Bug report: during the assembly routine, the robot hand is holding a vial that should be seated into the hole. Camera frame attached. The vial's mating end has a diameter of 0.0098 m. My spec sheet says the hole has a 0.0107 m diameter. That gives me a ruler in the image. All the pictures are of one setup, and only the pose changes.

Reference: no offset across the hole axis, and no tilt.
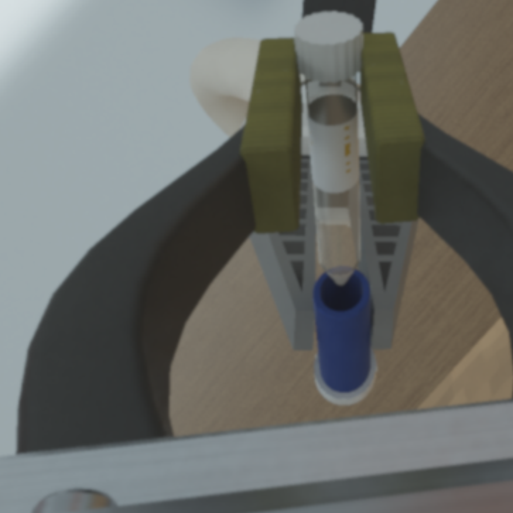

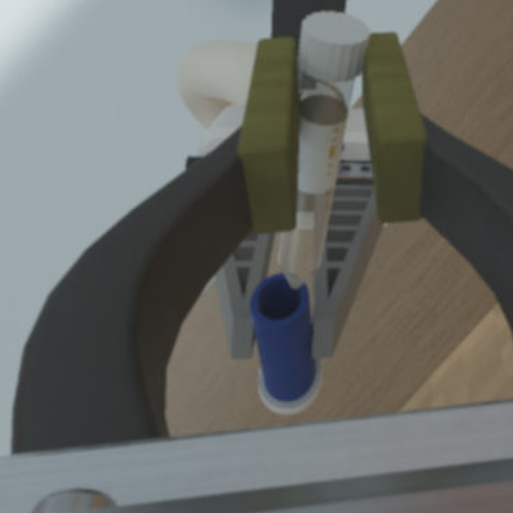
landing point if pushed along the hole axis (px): (296, 295)

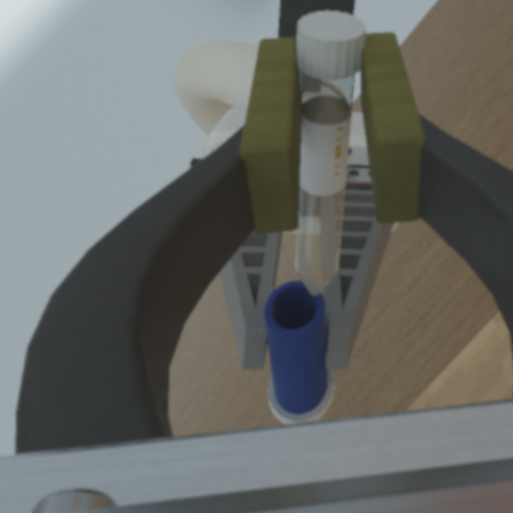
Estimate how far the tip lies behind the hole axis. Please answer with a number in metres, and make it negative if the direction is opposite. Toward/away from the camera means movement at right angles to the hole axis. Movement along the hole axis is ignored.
+0.002
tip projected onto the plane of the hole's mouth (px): (315, 296)

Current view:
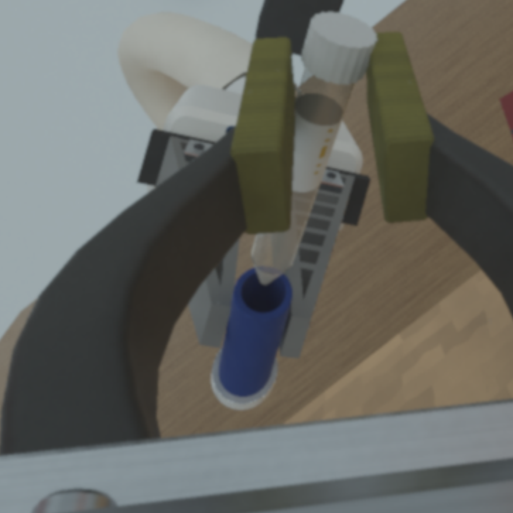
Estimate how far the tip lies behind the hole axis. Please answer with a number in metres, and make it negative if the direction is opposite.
0.000
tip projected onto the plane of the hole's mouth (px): (262, 289)

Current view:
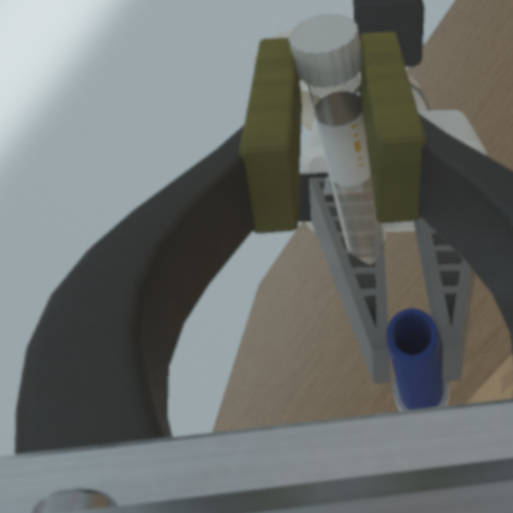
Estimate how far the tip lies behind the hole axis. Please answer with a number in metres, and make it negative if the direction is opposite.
+0.005
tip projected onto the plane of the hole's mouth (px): (383, 319)

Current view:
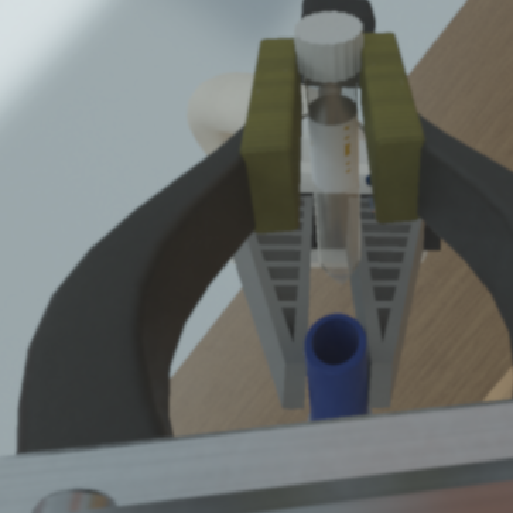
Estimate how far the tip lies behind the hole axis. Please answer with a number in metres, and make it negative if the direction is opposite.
+0.011
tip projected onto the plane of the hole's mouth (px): (341, 295)

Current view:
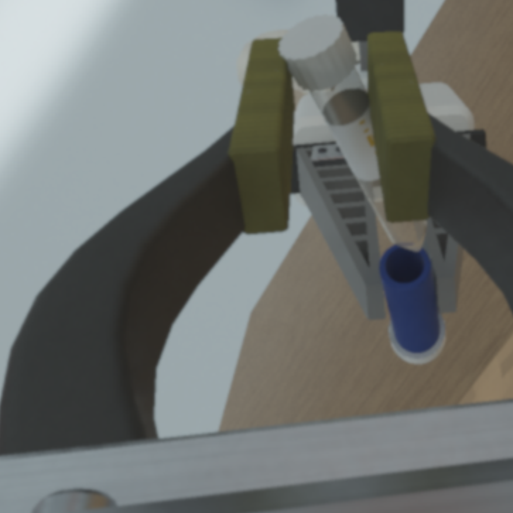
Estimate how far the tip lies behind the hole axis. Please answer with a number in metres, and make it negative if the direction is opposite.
-0.004
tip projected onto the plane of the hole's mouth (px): (421, 276)

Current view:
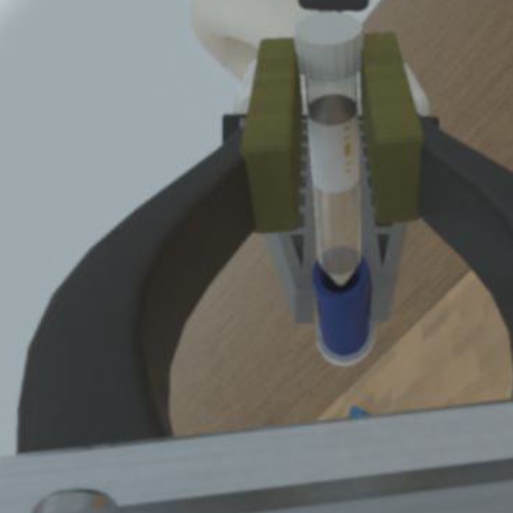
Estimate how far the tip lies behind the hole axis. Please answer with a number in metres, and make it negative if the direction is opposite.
-0.004
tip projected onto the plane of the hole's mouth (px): (341, 287)
